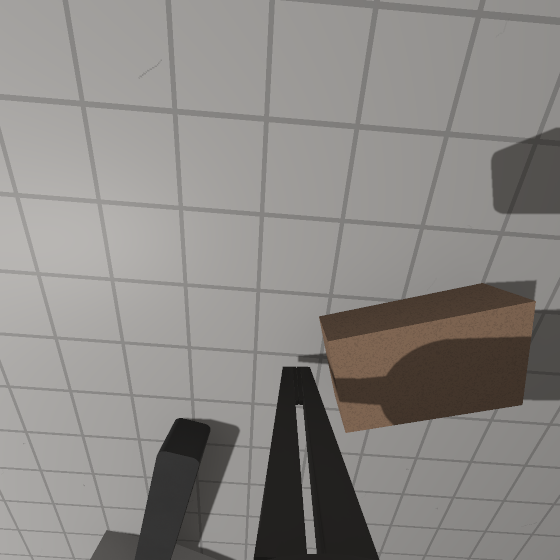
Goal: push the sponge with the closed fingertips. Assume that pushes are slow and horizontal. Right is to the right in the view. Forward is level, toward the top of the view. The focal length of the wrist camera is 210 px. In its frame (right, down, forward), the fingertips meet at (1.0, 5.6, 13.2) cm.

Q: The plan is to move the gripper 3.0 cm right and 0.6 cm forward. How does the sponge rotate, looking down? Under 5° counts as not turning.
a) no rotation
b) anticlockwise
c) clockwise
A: a

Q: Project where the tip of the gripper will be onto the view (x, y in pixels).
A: (344, 361)

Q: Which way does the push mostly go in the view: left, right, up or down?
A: right

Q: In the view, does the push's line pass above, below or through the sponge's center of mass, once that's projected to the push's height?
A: Through it
